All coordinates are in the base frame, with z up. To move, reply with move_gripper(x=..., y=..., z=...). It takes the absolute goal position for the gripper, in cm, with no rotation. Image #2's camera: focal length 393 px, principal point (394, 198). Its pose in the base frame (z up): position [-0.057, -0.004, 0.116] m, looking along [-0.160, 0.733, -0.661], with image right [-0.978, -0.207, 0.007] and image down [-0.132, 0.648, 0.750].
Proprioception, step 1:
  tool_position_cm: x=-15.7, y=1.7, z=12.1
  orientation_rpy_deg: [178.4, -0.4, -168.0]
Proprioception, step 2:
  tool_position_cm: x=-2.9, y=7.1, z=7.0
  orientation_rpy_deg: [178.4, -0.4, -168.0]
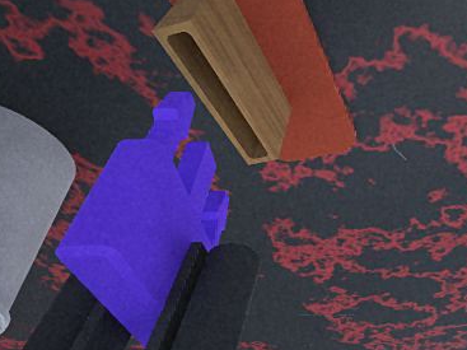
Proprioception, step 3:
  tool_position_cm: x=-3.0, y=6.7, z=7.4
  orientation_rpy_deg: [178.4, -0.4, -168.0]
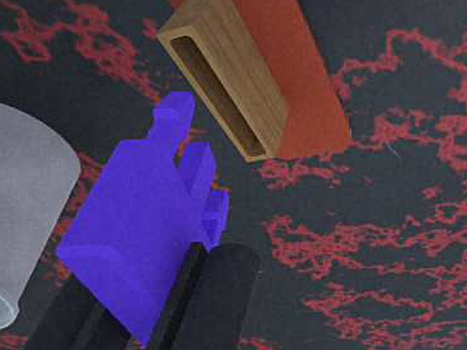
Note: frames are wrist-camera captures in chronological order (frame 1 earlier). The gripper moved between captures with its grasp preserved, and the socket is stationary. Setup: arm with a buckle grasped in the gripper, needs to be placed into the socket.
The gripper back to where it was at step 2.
move_gripper(x=-2.9, y=7.1, z=7.0)
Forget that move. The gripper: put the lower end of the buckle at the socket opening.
move_gripper(x=-3.0, y=6.6, z=5.5)
